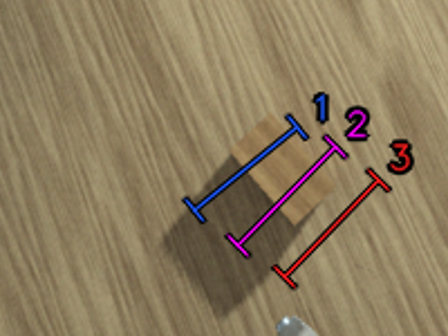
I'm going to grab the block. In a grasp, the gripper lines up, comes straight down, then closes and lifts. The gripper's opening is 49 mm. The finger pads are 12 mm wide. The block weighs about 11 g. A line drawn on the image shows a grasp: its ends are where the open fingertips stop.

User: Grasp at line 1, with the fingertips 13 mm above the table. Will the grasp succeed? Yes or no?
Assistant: Yes
